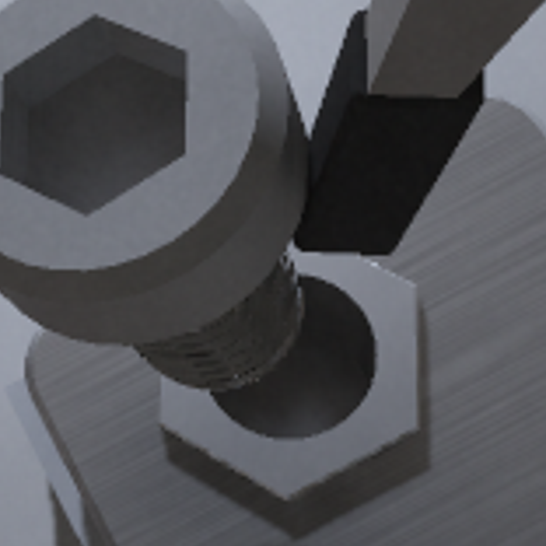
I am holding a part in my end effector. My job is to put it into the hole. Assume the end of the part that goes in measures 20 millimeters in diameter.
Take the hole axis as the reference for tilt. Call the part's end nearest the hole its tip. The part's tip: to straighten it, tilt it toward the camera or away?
Away, by 2°.
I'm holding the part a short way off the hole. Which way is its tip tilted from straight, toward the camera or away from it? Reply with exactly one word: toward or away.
toward
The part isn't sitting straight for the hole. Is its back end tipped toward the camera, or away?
Away
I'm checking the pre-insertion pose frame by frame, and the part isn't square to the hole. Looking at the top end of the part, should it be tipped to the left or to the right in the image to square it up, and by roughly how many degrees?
To the right, about 7°
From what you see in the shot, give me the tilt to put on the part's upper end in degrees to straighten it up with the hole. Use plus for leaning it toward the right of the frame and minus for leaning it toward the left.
7°
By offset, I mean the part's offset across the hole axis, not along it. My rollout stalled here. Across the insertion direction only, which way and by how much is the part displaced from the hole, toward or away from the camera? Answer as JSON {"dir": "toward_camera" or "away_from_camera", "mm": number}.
{"dir": "away_from_camera", "mm": 2.2}
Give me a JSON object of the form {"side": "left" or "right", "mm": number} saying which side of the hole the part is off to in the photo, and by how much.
{"side": "left", "mm": 6.8}
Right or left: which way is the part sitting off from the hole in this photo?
left
